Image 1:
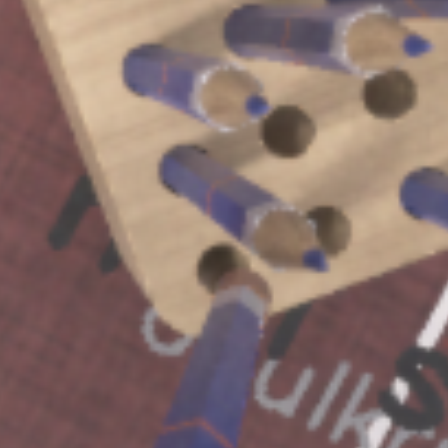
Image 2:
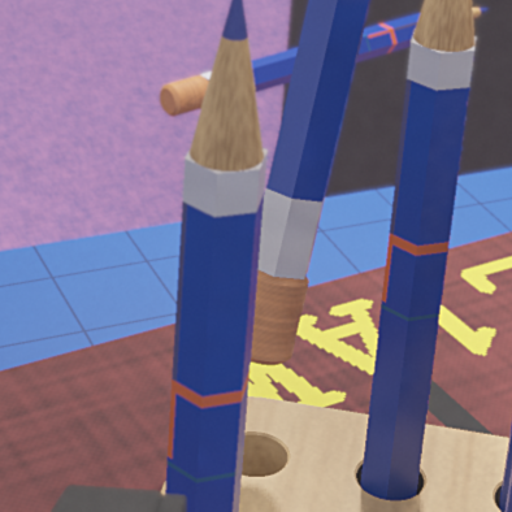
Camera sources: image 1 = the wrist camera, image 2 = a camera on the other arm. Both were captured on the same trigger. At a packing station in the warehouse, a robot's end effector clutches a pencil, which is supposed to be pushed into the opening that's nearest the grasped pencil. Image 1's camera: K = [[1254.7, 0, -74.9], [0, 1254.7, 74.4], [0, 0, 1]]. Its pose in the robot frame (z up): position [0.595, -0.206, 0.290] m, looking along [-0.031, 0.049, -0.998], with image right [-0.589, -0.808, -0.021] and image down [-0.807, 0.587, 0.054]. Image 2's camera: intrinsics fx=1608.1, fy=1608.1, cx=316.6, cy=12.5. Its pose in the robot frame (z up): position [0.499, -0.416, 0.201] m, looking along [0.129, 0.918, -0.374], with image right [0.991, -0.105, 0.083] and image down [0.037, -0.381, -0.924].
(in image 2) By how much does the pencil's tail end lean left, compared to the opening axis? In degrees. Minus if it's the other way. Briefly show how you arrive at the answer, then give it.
Leading end at [258, 355]
50 mm back along its center line: [334, 24]
If it were straight, that would be at [284, 41]
The difference has a component of 49.8 px right
At about 7.21 px/mm, that's 49.8 / 7.21 = 6.9 mm
Its tail end leans asin(6.9 / 50) = 8° that way, so its leading end points left
So: -8

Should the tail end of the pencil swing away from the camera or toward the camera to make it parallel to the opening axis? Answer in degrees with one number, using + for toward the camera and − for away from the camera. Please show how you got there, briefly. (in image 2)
If it were straight, the pencil would be seen about 56° from end-on
It's seen about 71° from end-on
Its tail end leans 71 - 56 = 15° away from the camera, so its leading end points toward the camera
So: +15

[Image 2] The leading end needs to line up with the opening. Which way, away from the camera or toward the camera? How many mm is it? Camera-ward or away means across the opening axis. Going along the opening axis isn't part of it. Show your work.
Image 2: leading end at [258, 355], opening at [254, 453]
Image 1: leading end at [244, 294], opening at [223, 270]
Let g be the gap along the axis, d the offset away from image 2's camera, and s the offset to the right in image 2
s ≈ -0.6 mm
In image 2 it looks 13.9 mm out along the axis: 0.79 g + 0.61 d = 13.9
In image 1 it looks 0.5 mm across the axis (down is positive): 0.96 d - 0.29 s = 0.5
Solving: g = 17.3 mm, d = 0.3 mm
So: toward, 0.3 mm

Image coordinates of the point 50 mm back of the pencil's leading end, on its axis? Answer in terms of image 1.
[220, 371]

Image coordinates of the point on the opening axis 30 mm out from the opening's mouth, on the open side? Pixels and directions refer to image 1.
[262, 307]

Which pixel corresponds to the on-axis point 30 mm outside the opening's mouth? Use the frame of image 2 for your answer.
[268, 281]

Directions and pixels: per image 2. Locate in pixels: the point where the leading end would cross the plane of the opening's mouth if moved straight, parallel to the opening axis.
[250, 451]

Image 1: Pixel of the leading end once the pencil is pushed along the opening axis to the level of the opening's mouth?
[223, 273]

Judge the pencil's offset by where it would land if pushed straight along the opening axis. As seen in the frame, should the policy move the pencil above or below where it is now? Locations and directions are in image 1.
Above

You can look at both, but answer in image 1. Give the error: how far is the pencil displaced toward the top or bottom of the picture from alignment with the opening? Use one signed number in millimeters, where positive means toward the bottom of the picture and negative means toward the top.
+0.7 mm

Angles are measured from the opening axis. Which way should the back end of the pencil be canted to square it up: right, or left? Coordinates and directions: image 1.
It should be canted right.
